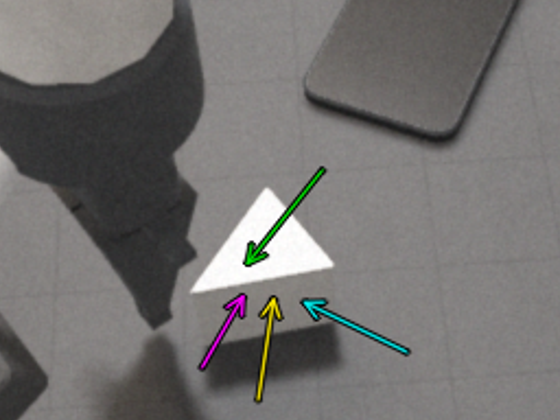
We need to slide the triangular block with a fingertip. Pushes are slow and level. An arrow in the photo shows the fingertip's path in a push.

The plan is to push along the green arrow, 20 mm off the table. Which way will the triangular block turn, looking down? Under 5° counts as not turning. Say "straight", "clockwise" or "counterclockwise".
counterclockwise
